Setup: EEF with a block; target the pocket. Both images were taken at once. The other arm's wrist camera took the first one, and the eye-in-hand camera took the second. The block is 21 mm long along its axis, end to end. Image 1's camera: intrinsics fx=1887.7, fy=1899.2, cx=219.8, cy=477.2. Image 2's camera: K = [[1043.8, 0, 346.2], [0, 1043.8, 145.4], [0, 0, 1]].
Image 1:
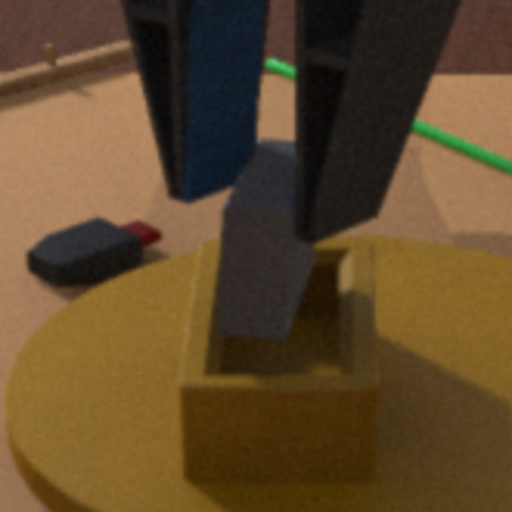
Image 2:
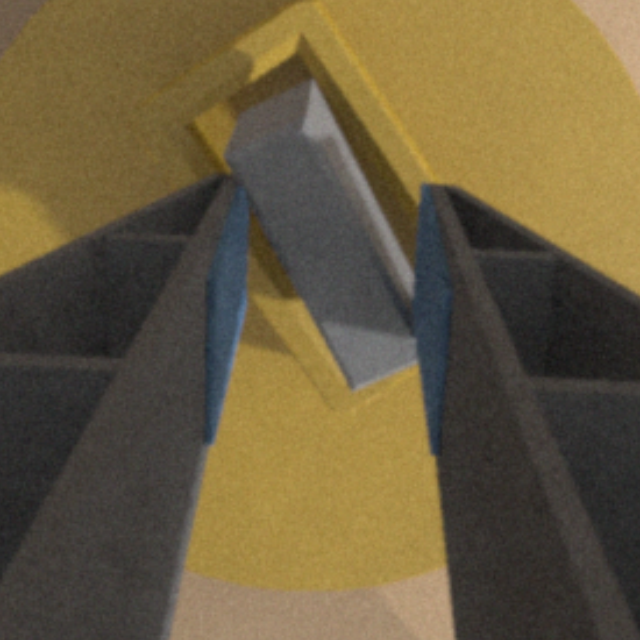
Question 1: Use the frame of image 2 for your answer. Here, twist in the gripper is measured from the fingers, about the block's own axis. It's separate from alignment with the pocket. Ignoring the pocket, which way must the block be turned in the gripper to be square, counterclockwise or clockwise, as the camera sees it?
It must be turned clockwise in the gripper.

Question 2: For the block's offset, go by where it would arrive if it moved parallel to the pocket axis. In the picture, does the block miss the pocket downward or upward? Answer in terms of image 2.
It misses upward in the picture.

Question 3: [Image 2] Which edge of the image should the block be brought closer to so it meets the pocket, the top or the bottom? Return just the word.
bottom

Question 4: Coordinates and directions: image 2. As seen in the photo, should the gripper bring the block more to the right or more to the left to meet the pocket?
It should bring it more to the left.

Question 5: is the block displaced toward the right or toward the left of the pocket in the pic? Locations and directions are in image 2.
toward the right

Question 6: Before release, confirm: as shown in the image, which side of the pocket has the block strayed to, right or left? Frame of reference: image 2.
Right

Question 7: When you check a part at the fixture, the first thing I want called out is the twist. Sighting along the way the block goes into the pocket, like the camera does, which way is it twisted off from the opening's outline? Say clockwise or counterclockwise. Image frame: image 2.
clockwise

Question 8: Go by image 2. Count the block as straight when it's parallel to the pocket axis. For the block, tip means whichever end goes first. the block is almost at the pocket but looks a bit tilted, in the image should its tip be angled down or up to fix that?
its tip should be angled down.

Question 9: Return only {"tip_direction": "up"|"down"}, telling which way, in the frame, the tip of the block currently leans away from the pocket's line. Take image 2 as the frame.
{"tip_direction": "up"}

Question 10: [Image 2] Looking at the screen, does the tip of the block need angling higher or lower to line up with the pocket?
Lower
